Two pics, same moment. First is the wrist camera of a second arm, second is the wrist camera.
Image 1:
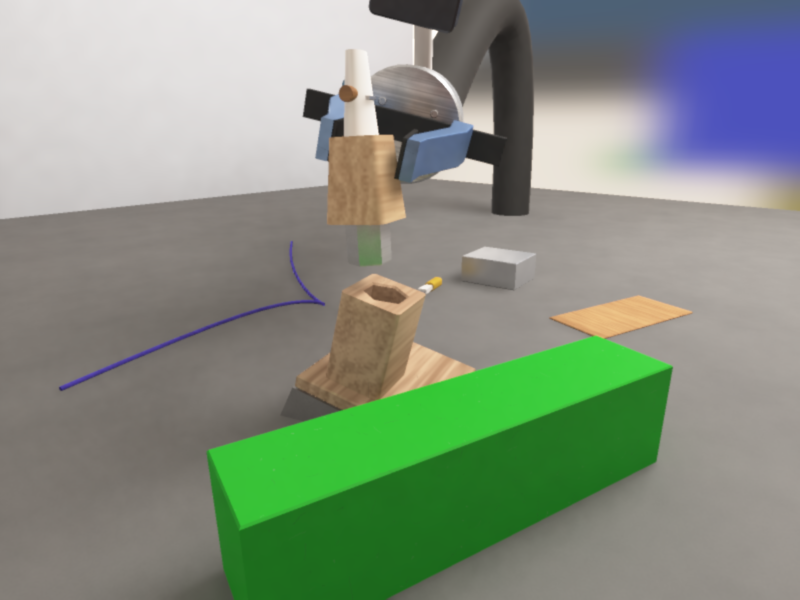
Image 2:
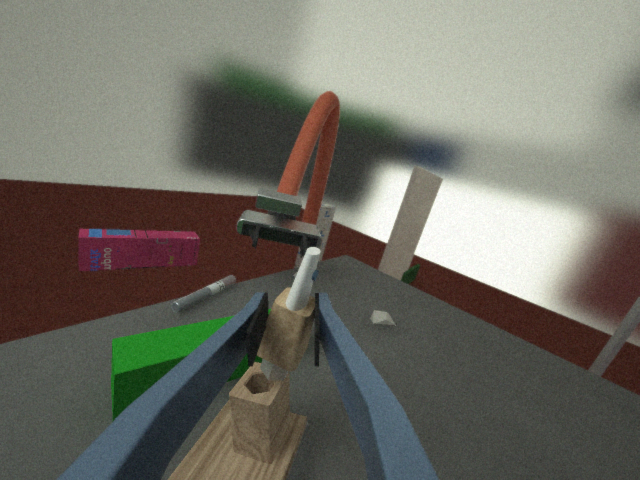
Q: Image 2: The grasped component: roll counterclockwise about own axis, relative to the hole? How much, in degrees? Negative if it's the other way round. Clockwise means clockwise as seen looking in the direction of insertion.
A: 0

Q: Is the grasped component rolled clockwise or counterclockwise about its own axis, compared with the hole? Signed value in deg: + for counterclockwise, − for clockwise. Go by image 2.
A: 0

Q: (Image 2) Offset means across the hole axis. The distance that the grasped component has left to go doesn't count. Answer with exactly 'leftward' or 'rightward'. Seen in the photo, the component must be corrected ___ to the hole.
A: leftward

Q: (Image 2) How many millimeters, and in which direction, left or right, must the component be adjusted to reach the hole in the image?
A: 10 mm, left
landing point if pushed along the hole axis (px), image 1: x=365, y=285
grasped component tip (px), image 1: x=370, y=262

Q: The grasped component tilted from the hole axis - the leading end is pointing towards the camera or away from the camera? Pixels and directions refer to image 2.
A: away

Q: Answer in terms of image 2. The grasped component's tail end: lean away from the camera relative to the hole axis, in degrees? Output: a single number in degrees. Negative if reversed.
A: -10
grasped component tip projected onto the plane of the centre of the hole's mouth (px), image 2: x=275, y=384

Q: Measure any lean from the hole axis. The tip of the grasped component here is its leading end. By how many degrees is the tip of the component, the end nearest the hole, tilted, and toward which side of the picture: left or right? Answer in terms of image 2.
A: 15° to the left

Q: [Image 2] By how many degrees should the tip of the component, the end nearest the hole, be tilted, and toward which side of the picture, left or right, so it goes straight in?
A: 15° to the right
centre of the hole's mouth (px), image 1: x=385, y=292

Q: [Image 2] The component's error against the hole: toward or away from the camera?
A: Toward
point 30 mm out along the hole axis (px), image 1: x=399, y=231
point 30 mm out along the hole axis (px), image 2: x=259, y=342
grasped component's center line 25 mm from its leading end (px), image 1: x=366, y=207
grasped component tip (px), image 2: x=274, y=369
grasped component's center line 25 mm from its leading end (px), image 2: x=284, y=340
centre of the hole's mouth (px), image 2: x=260, y=381
